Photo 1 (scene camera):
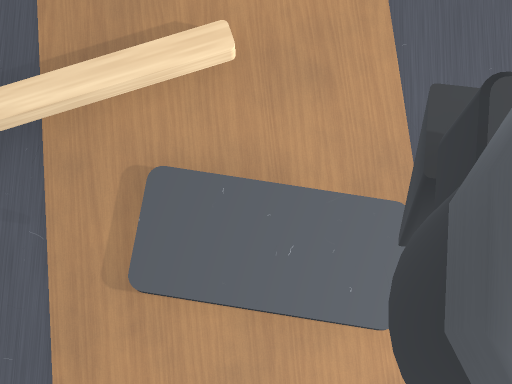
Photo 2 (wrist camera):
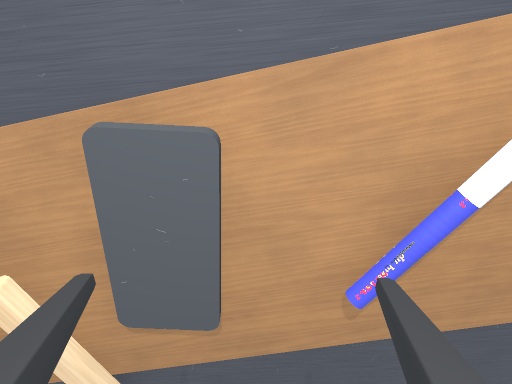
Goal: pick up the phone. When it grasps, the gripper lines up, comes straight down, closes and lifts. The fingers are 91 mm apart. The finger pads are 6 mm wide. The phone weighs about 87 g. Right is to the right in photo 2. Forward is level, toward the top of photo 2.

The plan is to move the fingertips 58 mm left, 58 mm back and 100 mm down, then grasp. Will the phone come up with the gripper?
Yes

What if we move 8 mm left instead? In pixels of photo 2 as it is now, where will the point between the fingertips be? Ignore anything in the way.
(210, 281)

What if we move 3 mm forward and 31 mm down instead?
(239, 219)
